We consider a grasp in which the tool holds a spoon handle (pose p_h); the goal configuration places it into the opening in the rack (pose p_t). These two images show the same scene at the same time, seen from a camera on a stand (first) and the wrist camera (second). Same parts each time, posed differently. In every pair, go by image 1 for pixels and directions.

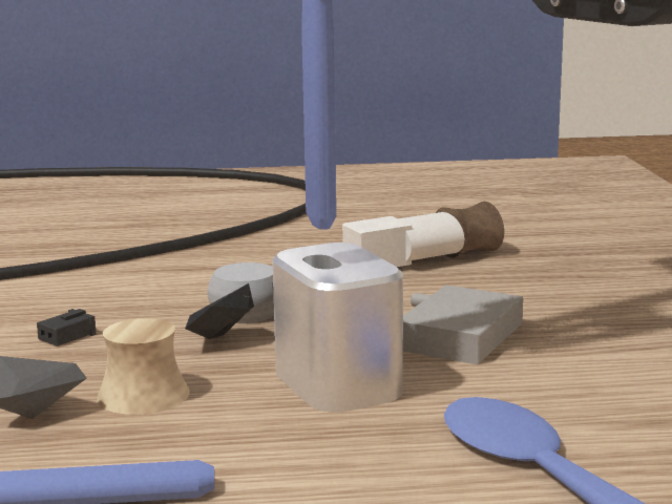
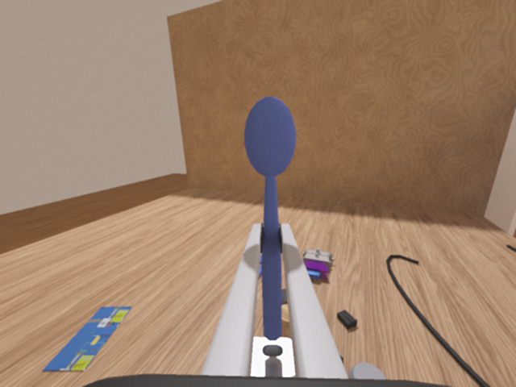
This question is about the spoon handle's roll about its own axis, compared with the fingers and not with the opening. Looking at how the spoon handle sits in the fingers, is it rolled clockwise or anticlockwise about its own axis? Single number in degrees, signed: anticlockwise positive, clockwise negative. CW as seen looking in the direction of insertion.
0
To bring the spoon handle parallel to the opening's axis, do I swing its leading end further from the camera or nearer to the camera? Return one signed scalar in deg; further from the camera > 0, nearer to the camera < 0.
0
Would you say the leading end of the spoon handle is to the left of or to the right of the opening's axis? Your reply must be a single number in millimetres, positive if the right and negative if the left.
0.0
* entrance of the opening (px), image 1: (322, 261)

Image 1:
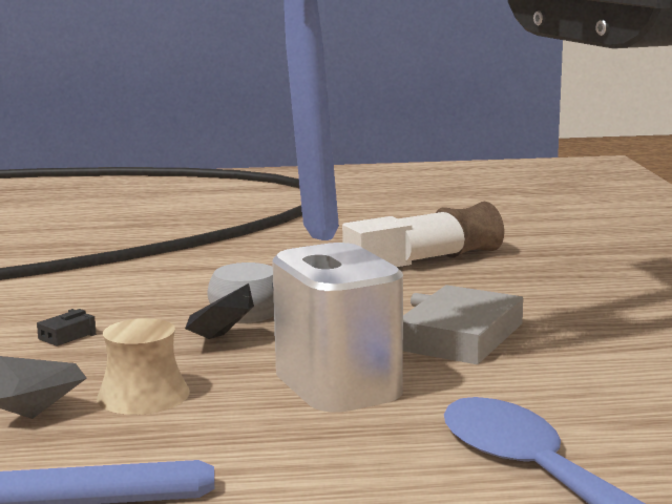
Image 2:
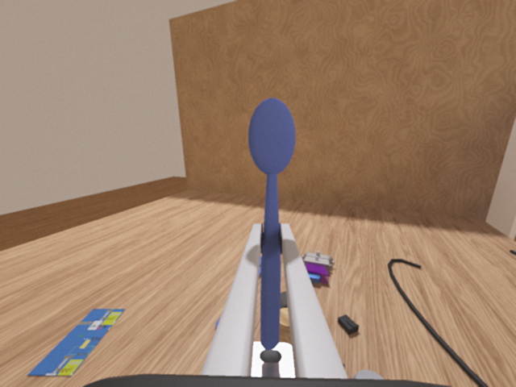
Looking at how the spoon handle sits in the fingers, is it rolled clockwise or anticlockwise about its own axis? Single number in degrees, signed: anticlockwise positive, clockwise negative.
17
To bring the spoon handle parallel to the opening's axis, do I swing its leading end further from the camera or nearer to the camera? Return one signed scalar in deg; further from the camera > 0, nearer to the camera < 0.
-1
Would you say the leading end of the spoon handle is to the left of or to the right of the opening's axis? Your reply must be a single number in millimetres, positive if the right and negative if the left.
0.2
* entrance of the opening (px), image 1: (322, 261)

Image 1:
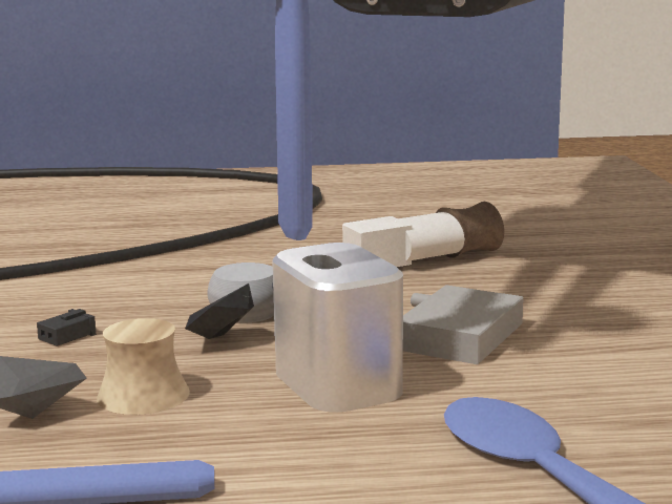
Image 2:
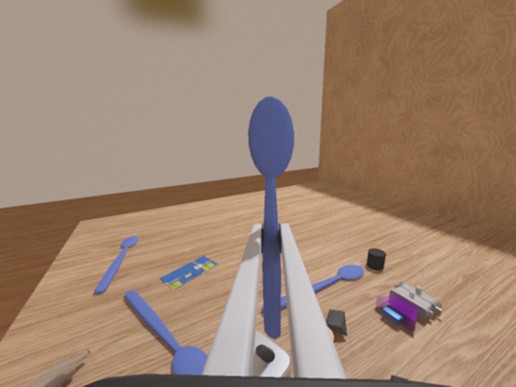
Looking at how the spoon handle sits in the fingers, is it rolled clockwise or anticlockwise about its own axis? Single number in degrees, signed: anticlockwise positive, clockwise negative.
-29
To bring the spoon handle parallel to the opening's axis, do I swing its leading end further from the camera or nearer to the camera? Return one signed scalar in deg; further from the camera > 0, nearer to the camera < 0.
1
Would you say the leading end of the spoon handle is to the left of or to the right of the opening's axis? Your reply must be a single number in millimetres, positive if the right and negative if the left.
-8.0
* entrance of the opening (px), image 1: (322, 261)

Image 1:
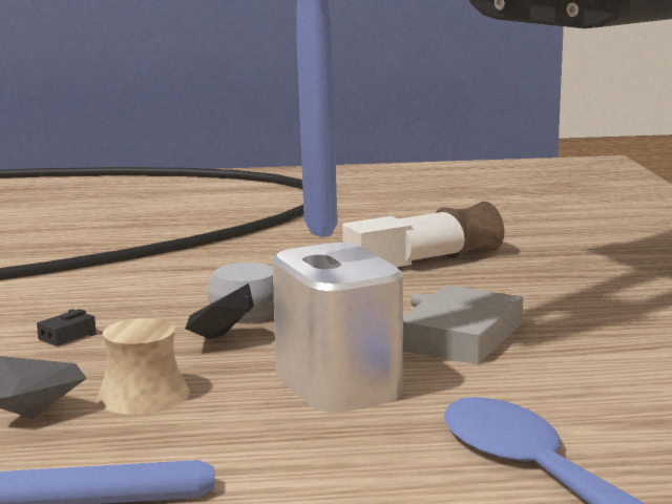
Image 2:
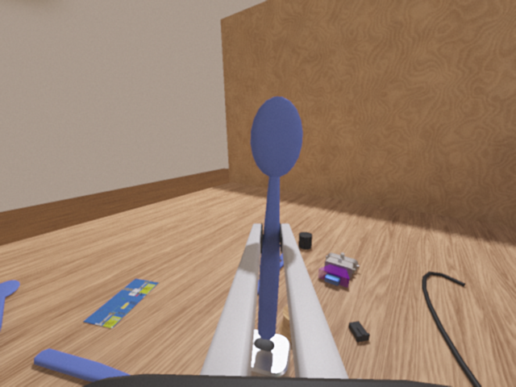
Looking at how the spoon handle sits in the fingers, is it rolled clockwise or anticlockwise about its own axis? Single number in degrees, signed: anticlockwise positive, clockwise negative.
-3
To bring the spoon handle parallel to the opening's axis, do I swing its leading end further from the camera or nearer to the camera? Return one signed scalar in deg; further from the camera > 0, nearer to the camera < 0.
2
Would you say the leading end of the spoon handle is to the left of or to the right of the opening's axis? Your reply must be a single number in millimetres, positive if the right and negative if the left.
-0.1
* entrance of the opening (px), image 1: (322, 261)
